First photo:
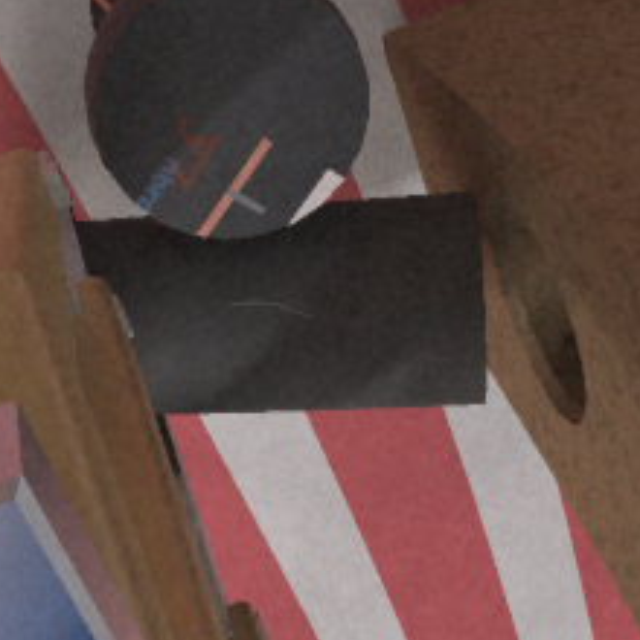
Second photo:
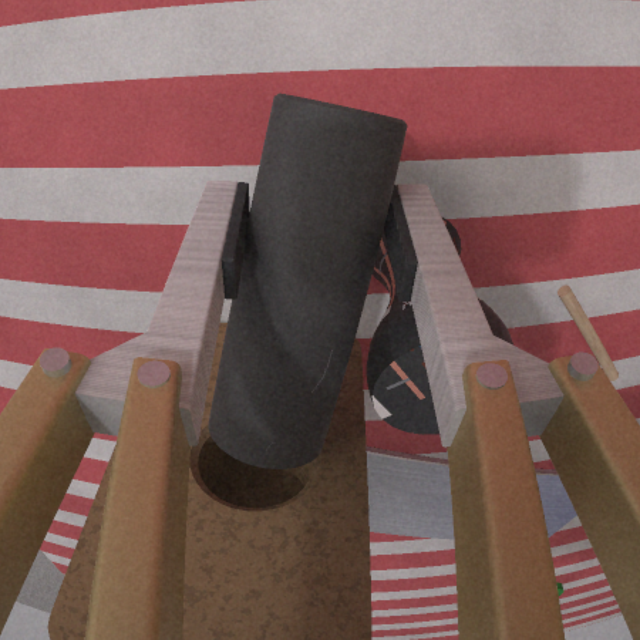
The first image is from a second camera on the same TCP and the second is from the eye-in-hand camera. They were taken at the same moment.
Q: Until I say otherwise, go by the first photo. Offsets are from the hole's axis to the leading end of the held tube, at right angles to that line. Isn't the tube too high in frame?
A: Yes
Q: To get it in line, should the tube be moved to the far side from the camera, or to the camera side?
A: To the camera side, 1.7 mm.
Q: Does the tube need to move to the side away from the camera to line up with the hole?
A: No
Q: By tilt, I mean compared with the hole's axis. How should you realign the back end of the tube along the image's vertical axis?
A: Tilt it down
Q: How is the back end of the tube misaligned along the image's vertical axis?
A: Tilted up
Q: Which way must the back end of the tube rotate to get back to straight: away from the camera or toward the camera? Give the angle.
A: Toward the camera, 8°
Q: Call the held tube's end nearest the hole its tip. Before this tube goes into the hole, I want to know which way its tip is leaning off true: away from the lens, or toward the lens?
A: Toward the lens
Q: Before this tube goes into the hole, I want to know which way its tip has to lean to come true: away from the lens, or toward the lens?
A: Away from the lens
